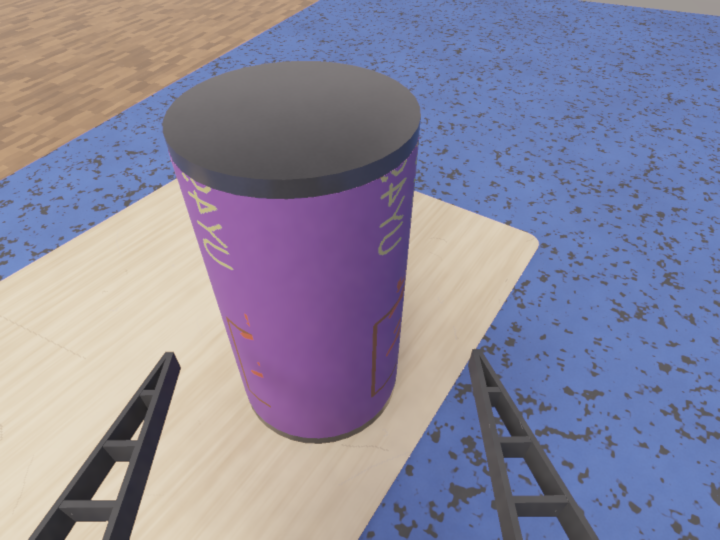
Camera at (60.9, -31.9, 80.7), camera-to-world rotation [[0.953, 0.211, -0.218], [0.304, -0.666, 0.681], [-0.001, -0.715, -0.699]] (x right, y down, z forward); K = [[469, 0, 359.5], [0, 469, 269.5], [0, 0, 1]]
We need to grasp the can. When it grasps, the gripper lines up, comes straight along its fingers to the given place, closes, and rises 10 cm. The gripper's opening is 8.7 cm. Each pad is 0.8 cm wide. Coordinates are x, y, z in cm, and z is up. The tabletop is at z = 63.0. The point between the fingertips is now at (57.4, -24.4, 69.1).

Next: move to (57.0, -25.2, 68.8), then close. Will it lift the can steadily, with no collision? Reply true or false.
false

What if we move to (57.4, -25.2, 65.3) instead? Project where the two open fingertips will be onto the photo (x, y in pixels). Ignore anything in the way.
(196, 441) and (448, 439)

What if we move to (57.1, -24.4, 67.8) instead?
(180, 380) and (453, 378)
